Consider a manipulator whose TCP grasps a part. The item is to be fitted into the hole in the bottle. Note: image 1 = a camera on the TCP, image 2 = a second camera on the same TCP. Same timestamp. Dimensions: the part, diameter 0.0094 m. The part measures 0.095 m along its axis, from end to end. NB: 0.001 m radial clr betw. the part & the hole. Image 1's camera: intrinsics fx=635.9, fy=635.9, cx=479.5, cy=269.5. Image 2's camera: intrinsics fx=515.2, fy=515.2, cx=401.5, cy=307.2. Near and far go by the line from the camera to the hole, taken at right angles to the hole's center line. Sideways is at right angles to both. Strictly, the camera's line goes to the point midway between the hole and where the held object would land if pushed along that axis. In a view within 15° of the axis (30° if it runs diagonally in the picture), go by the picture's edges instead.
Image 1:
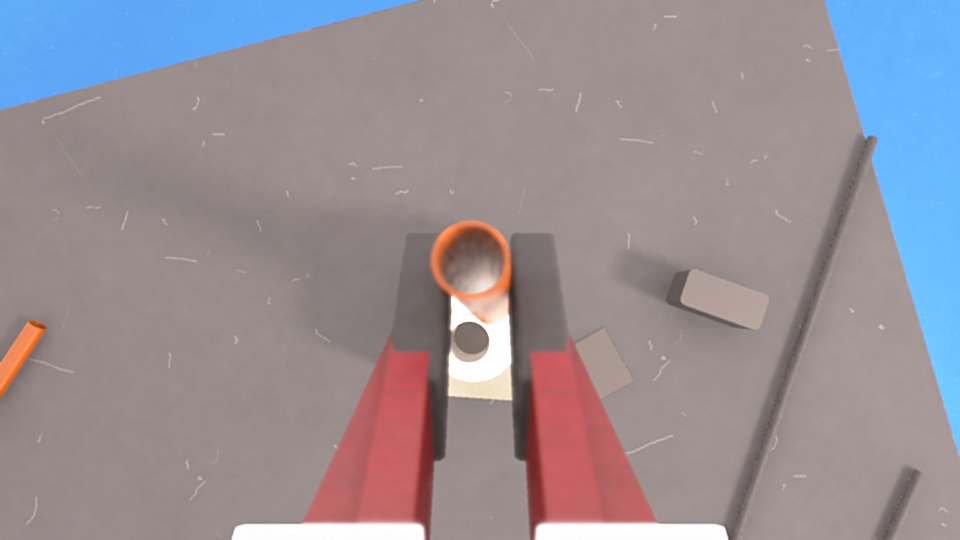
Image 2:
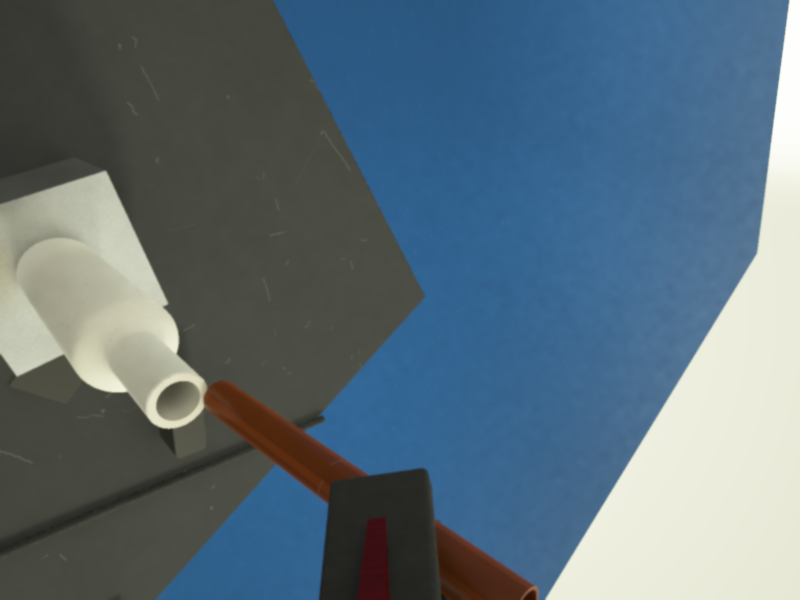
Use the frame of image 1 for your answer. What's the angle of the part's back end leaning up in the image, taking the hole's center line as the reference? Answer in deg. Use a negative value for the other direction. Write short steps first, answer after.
Tip at [491, 307]
50 mm back along its center line: [484, 291]
If it were straight, that would be at [491, 310]
The difference has a component of 18.4 px up in the image
At about 5.3 px/mm, that's 18.4 / 5.3 = 3.5 mm
Its back end leans asin(3.5 / 50) = 4° that way, so its tip points down in the image
So: +4
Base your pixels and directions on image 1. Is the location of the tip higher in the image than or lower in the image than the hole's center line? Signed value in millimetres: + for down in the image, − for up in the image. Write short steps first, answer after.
Tip at [491, 307], hole at [469, 342]
Gap along the axis ≈ 0.5 mm
Pushed straight in, it lands at [491, 307]
Its miss has a component of 34.4 px up in the image
Scale that way ≈ 3.75 px/mm
Offset = 34.4 / 3.75 = 9.2 mm
So: -9.2
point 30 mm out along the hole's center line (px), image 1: [464, 350]
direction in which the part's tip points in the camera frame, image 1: [0.04, 0.12, 0.99]
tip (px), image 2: [219, 396]
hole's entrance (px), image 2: [178, 400]
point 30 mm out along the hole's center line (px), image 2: [231, 458]
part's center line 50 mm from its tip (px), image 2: [336, 480]
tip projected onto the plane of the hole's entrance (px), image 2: [218, 395]
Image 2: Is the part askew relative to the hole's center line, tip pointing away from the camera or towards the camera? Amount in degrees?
away, 1°
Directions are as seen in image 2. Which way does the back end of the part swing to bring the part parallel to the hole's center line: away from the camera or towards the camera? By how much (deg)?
away, 1°
